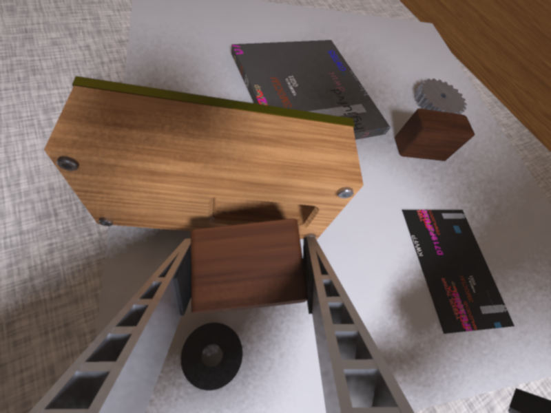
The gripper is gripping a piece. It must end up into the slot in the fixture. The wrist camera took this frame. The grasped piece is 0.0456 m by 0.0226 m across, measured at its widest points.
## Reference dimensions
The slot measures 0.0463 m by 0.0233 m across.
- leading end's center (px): x=246, y=231
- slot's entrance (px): x=262, y=215
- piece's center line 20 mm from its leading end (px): x=249, y=275
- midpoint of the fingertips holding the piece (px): x=250, y=254
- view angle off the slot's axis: 63°
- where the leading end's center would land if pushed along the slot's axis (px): x=247, y=214
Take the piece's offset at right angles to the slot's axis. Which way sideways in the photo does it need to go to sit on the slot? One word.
right
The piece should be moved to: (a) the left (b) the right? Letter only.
b
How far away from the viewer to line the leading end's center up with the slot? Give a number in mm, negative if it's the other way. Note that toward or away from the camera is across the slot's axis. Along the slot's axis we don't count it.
1
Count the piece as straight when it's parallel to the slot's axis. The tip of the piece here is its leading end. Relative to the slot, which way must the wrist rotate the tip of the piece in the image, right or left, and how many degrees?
Right, 6 degrees
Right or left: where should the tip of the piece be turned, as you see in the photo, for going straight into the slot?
right
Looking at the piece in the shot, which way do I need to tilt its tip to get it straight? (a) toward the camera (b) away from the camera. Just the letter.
b
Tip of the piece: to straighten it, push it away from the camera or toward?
Away
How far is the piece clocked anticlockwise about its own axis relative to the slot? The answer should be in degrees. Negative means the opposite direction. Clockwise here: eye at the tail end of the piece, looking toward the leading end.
13
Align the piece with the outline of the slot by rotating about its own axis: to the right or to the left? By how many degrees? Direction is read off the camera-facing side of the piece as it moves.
13° right
